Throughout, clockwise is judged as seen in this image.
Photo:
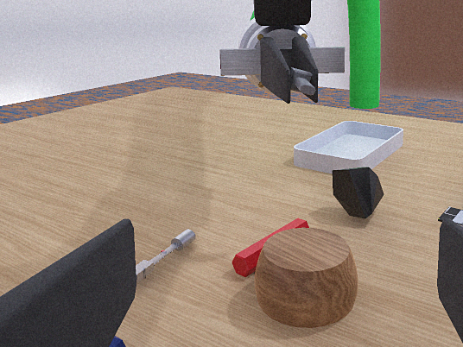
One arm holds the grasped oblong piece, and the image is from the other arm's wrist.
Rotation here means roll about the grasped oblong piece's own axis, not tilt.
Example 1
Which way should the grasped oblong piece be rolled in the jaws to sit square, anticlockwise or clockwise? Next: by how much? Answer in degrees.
16° anticlockwise
